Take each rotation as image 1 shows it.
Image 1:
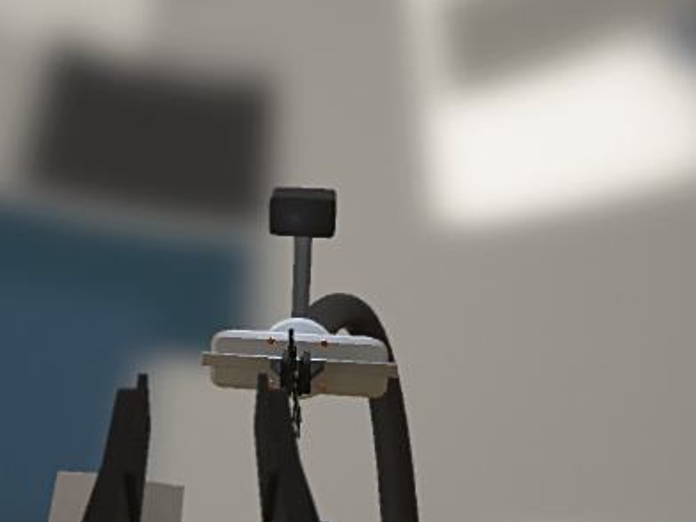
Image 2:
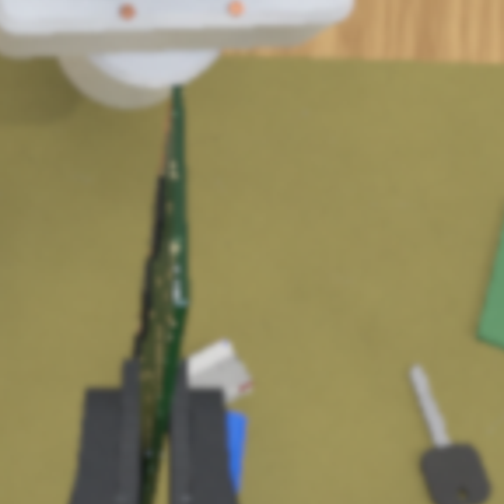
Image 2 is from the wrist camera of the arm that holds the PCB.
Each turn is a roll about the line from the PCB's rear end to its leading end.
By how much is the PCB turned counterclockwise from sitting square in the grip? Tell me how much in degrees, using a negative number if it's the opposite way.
+6
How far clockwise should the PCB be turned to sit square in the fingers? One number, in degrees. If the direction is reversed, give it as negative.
+6
